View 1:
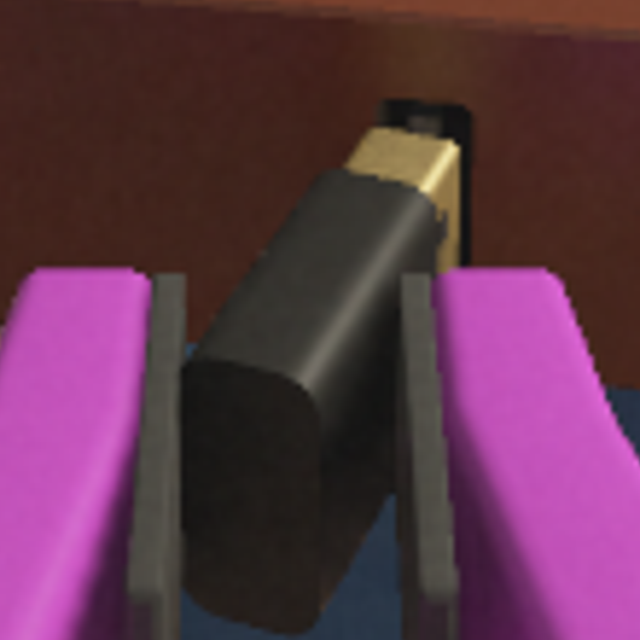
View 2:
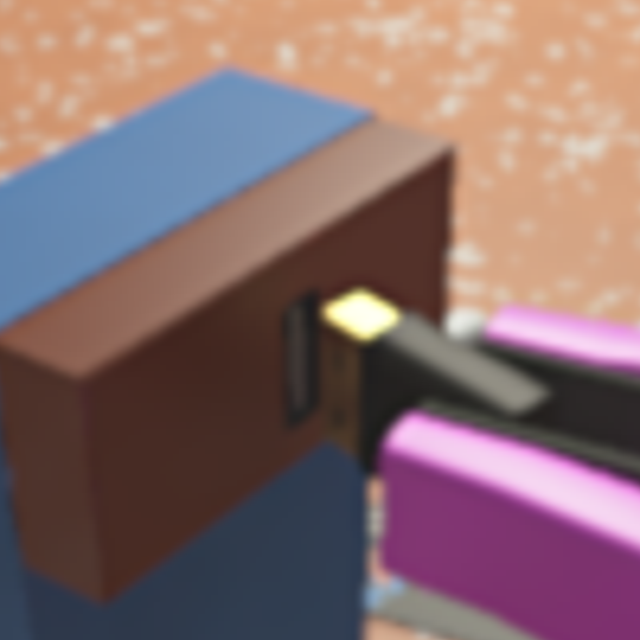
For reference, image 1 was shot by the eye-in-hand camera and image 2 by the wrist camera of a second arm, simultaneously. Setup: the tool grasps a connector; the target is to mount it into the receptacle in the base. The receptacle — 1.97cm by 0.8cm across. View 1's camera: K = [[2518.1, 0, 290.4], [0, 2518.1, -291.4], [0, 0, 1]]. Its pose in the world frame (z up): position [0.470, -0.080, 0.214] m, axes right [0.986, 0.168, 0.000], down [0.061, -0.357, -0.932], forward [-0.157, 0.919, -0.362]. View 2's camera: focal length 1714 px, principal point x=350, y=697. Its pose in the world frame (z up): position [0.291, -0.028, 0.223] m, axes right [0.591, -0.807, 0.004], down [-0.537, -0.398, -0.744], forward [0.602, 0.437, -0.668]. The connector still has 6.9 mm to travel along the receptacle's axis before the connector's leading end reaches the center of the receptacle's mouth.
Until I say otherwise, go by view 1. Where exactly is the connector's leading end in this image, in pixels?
x=411, y=239

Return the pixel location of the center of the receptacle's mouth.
x=422, y=206

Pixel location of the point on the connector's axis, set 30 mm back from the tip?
x=268, y=466

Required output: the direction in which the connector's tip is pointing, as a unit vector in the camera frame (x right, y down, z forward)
[0.37, -0.34, 0.86]

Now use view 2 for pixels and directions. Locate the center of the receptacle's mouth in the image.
x=302, y=360

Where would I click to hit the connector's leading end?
x=342, y=368

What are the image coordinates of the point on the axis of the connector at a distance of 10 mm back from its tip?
x=393, y=399

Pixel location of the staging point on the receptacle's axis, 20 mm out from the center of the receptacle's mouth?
x=423, y=408

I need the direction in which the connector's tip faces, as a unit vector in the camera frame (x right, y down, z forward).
[-0.67, -0.50, 0.55]

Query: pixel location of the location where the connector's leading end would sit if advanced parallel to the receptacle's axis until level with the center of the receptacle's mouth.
x=301, y=353

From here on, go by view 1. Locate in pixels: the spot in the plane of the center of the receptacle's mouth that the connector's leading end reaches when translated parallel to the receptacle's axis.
x=422, y=193

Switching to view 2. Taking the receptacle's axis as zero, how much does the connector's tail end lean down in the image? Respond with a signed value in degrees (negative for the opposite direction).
7

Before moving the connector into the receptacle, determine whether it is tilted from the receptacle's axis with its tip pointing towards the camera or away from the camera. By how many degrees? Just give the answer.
away, 10°

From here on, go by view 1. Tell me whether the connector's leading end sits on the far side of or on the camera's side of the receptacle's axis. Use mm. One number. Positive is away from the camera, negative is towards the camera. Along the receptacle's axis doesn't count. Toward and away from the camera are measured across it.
-1

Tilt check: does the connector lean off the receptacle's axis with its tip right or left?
right

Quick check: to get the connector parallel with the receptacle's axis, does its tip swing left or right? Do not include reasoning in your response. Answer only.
left
